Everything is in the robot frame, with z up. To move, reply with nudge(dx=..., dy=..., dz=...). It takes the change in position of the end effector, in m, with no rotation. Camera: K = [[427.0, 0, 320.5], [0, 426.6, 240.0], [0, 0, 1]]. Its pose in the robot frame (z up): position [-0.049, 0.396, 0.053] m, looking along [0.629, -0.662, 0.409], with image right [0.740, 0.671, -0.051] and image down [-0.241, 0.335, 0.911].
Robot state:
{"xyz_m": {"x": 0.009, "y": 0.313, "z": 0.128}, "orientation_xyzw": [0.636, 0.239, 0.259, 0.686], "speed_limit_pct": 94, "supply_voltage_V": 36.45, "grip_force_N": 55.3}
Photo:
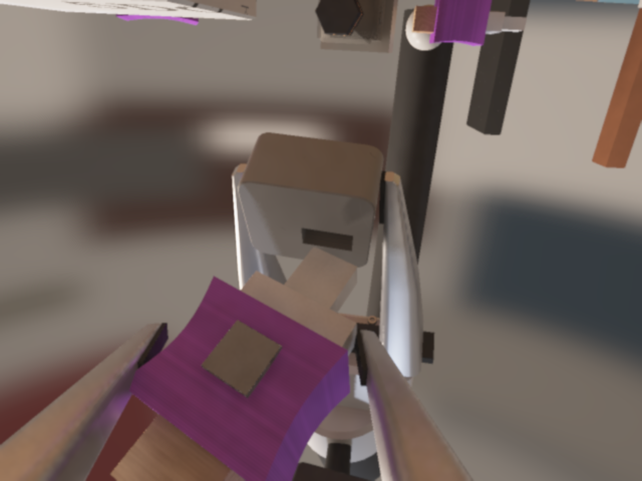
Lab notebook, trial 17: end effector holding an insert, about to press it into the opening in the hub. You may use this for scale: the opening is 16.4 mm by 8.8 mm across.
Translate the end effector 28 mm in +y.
nudge(dx=0.000, dy=0.028, dz=0.000)
